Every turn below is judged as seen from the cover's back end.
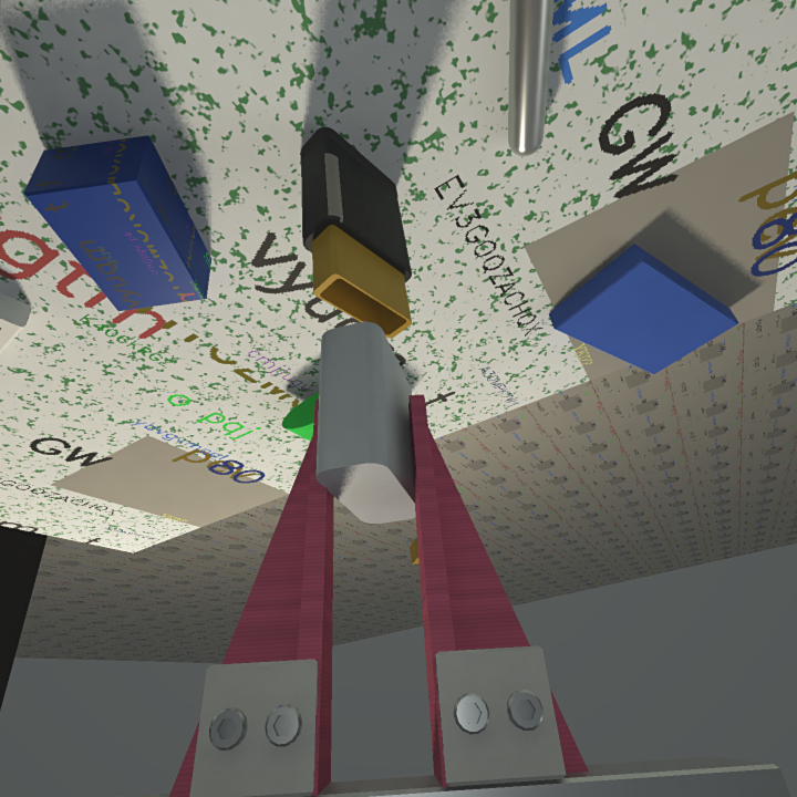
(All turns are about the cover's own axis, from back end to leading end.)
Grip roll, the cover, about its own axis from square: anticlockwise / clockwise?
anticlockwise
